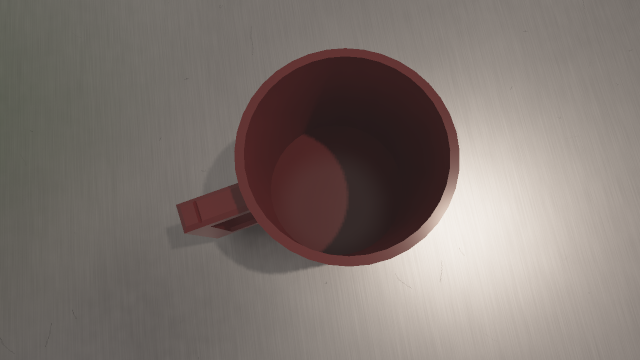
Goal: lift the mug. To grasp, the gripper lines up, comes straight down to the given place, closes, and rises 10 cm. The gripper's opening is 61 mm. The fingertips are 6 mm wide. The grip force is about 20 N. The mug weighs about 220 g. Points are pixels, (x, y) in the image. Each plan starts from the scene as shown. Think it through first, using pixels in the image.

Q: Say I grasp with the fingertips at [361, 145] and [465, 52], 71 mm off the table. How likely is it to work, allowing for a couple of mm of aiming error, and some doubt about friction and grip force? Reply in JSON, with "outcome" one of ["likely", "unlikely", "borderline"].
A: Way in: clear.
The fingers overlap it by 12 mm from their tips.
Width at the pads: 3 mm
Once gripped, the pads press on it head-on.
Weight: about 220 g
Center of mass: [328, 181], 46 mm horizontally from the middle of where it's gripped
The pads can hold that.
Answer: {"outcome": "likely"}

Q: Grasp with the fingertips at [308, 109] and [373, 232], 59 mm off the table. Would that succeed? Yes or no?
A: Way in: a finger hits the mug at [384, 248].
Answer: No

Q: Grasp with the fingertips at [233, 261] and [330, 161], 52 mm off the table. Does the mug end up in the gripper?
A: Way in: clear.
The fingers overlap it by 31 mm from their tips.
Width at the pads: 5 mm
Once gripped, the pads press on it head-on.
Weight: about 220 g
Center of mass: [328, 181], 34 mm horizontally from the middle of where it's gripped
The pads can hold that.
Answer: Yes.

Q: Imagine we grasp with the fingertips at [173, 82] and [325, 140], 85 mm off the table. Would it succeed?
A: Way in: clear.
Between the pads: nothing. They close 2 mm short of it.
Answer: No.

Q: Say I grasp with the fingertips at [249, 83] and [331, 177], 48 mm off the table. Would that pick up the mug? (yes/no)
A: Way in: clear.
The fingers overlap it by 35 mm from their tips.
Width at the pads: 3 mm
Once gripped, the pads press on it head-on.
Weight: about 220 g
Center of mass: [328, 181], 37 mm horizontally from the middle of where it's gripped
The pads can hold that.
Answer: yes

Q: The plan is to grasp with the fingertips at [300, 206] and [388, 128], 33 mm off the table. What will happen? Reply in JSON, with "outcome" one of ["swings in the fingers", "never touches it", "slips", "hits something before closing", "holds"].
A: Way in: a finger hits the mug at [424, 80].
Answer: {"outcome": "hits something before closing"}
